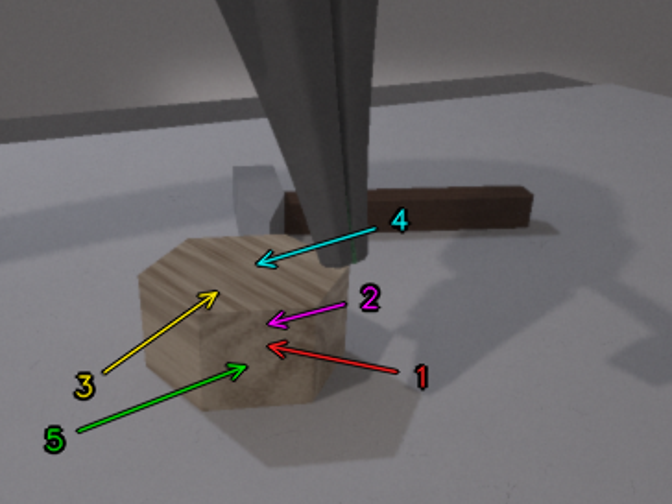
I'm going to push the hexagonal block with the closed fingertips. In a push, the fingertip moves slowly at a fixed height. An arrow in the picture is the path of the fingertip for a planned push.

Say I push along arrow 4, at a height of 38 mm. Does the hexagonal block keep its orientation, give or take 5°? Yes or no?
No

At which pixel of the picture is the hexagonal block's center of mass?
(246, 316)
